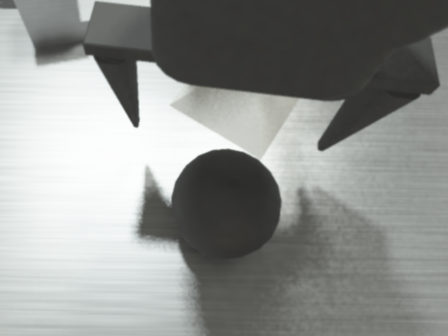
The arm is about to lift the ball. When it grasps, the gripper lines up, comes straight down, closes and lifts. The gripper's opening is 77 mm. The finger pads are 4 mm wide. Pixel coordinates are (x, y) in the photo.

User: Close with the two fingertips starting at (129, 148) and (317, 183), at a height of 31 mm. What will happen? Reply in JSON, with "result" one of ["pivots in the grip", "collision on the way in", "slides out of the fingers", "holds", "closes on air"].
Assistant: {"result": "slides out of the fingers"}
